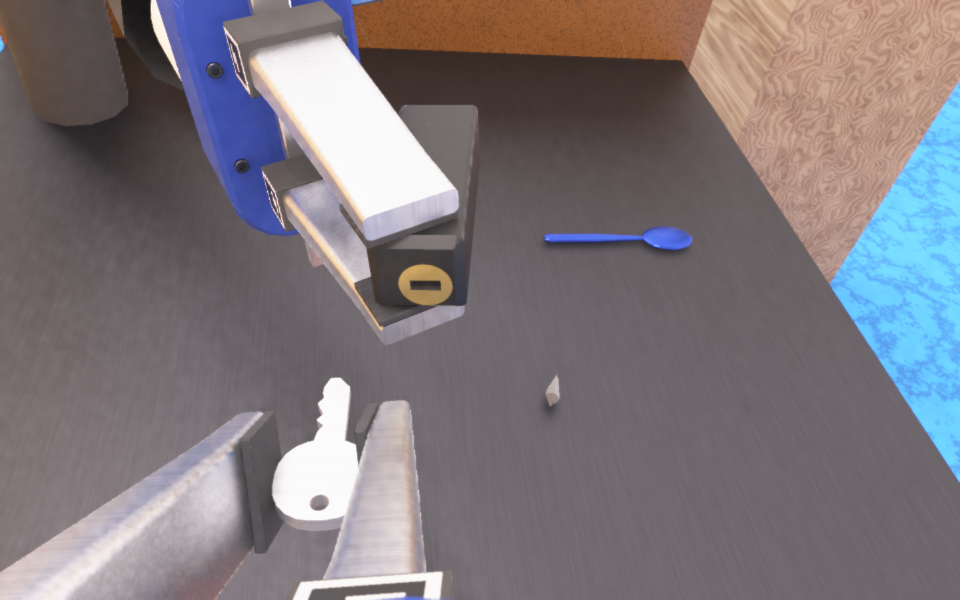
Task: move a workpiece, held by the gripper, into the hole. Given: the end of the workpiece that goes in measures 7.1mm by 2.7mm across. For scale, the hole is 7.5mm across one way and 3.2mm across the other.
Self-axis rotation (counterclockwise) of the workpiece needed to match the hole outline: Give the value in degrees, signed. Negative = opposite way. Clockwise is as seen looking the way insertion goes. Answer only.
3
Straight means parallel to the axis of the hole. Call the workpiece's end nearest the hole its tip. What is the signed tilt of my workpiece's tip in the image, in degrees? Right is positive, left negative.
-5°
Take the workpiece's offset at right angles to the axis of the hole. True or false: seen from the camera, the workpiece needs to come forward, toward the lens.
True
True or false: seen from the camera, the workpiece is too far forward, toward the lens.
False
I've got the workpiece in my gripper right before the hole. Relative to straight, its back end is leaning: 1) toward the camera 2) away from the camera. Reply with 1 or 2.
1
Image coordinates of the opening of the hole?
(425, 285)
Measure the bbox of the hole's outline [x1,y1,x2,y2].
[409, 280, 441, 290]
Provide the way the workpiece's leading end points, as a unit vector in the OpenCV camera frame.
[-0.06, -0.64, 0.77]
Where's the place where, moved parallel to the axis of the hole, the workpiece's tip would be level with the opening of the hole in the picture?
(350, 327)
